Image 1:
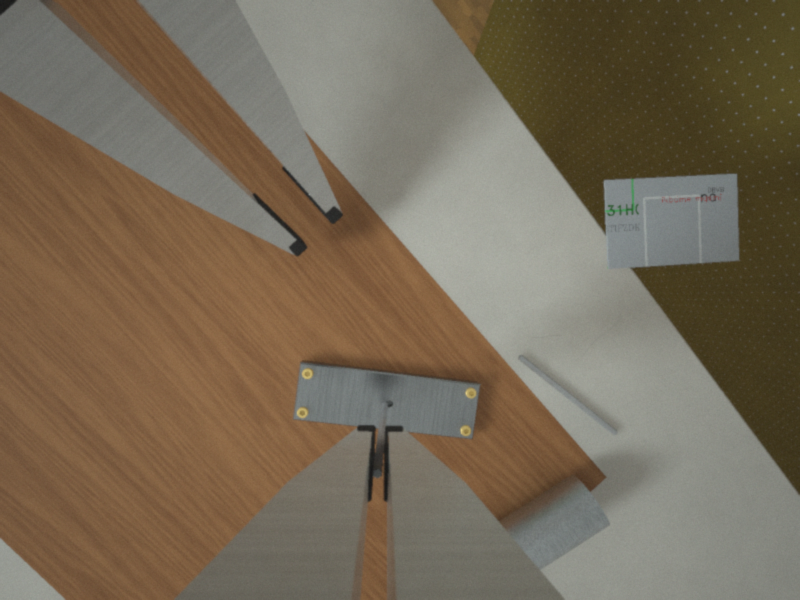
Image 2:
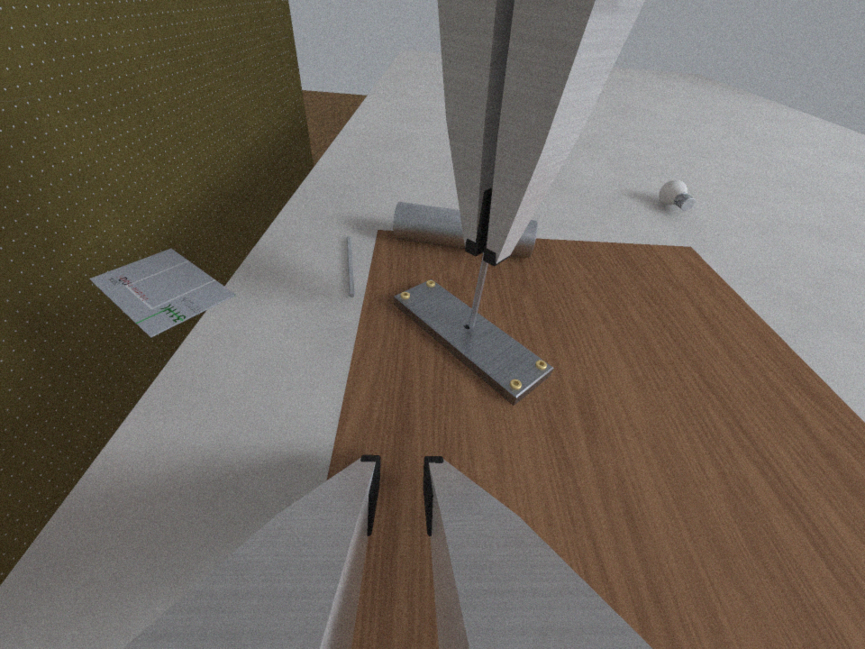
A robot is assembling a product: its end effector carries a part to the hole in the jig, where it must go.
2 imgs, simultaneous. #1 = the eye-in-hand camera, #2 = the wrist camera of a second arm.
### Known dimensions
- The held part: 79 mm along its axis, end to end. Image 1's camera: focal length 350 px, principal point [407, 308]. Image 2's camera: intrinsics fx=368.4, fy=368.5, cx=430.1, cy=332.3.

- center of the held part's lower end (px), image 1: [384, 404]
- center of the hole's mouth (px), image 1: [389, 403]
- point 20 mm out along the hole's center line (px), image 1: [389, 415]
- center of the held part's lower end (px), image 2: [471, 326]
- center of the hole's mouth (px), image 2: [467, 326]
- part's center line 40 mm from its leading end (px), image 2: [482, 272]
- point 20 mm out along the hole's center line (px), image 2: [471, 301]
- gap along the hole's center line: 3 mm
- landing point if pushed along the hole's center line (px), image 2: [470, 329]
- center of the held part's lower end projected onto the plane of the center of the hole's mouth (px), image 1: [384, 403]
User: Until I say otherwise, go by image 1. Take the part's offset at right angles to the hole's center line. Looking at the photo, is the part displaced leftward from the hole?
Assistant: Yes
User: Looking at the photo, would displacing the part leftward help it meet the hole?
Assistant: No
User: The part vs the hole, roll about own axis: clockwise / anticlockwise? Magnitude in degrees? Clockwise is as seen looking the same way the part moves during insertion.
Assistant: Unclear from this view: probably between 12.0° clockwise and 25.0° anticlockwise. I'd look again from closer, or from another side.
